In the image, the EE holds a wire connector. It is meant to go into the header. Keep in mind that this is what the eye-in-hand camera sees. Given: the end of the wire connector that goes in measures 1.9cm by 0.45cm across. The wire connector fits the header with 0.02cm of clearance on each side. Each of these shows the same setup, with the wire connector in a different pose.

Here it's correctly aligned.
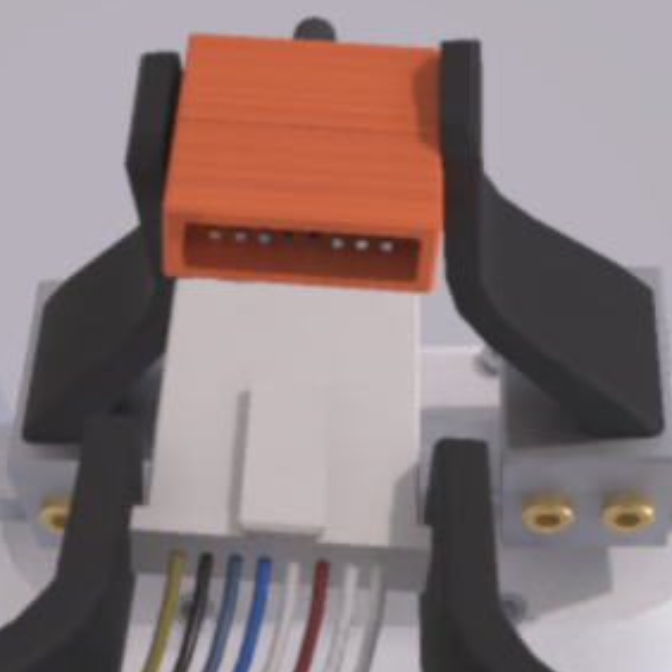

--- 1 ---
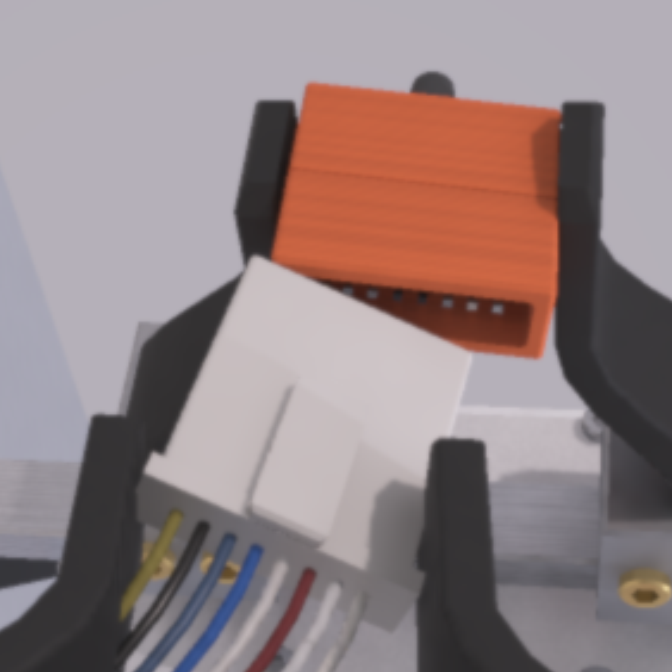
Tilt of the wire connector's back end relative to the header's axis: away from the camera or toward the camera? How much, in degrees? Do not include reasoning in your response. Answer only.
toward, 2°
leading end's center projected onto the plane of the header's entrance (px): (356, 308)

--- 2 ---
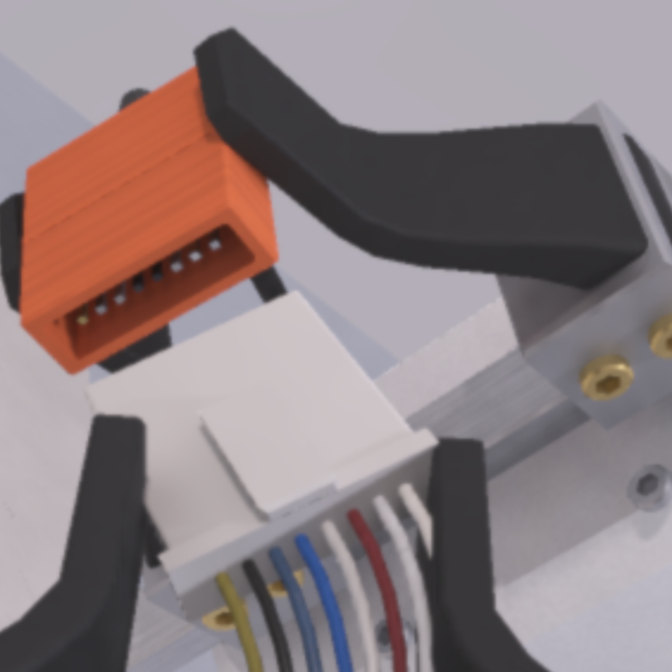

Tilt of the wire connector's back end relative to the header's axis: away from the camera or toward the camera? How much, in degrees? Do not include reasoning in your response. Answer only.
toward, 10°
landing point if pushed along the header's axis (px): (191, 269)

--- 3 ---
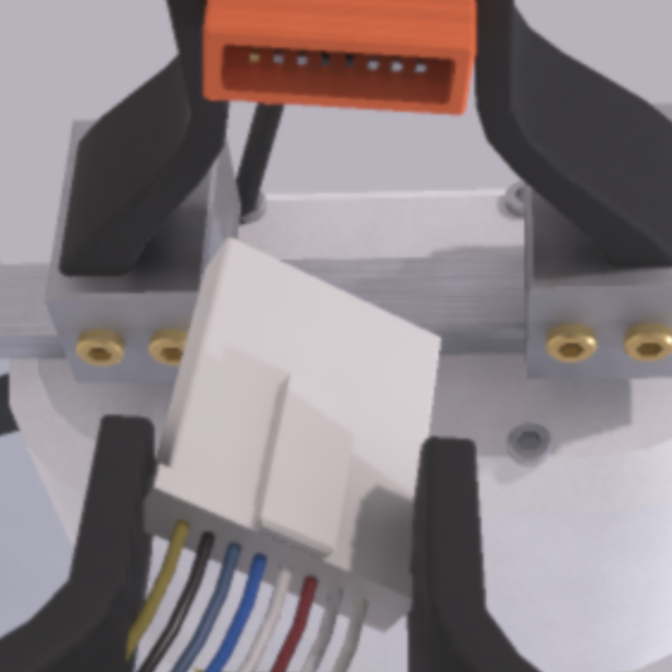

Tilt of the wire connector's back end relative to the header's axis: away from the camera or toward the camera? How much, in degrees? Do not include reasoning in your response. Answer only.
toward, 2°
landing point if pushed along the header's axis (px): (333, 126)

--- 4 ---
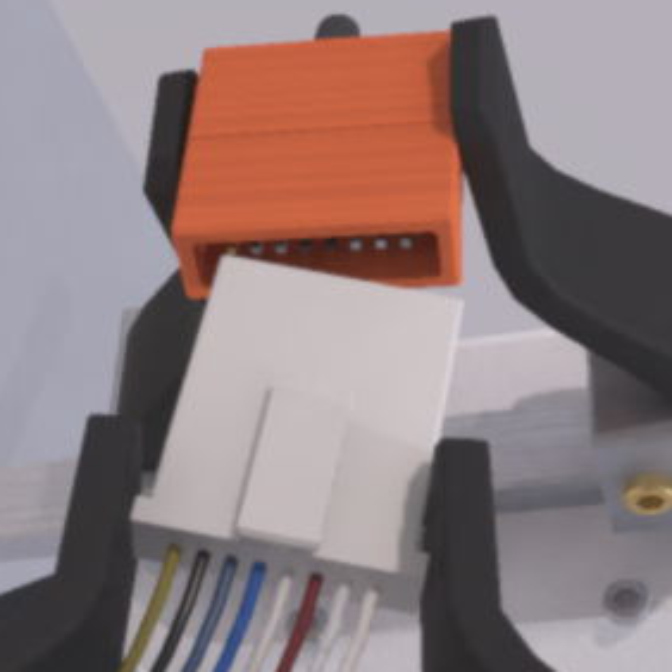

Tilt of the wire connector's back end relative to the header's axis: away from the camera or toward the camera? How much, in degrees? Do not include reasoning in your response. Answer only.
away, 5°
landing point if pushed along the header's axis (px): (342, 264)

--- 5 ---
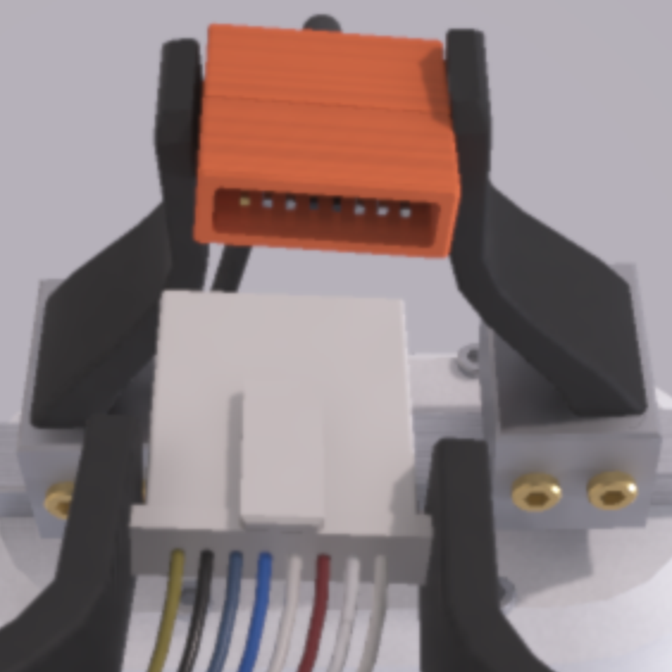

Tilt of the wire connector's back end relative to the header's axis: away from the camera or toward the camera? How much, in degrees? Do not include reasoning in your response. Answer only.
0°
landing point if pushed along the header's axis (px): (282, 202)

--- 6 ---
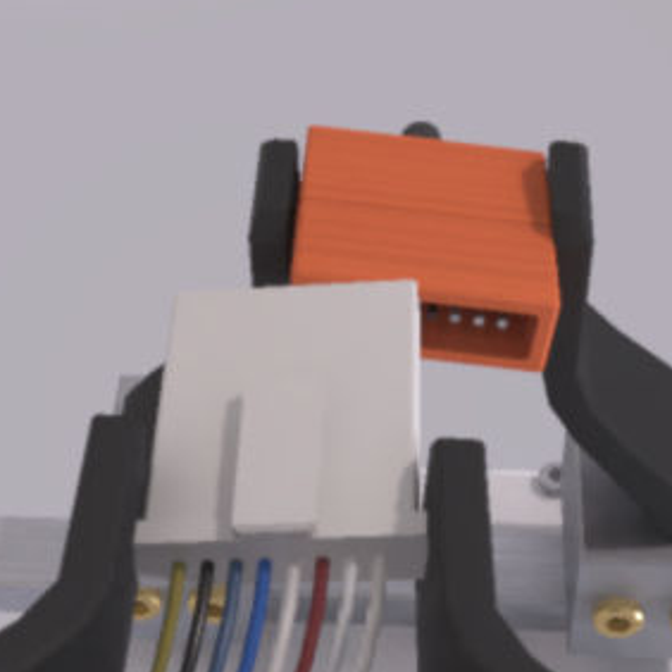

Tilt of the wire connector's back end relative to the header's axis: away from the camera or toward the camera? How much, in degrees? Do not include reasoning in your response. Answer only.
away, 7°
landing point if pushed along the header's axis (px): (302, 251)
